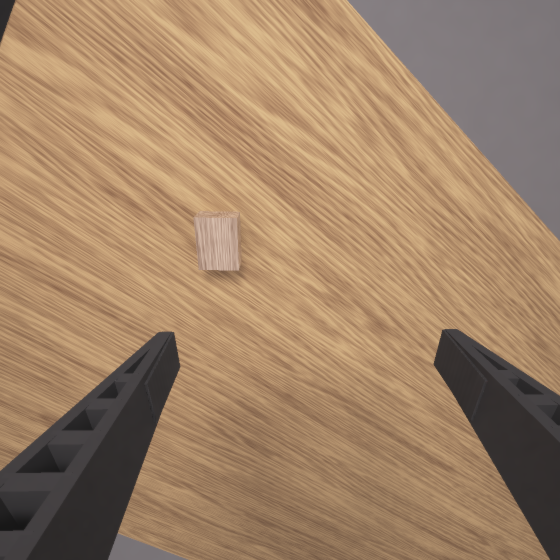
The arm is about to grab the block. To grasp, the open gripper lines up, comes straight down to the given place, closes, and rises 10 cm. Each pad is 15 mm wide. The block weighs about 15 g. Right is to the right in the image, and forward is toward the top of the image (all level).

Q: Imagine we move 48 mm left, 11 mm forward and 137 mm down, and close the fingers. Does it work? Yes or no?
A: Yes
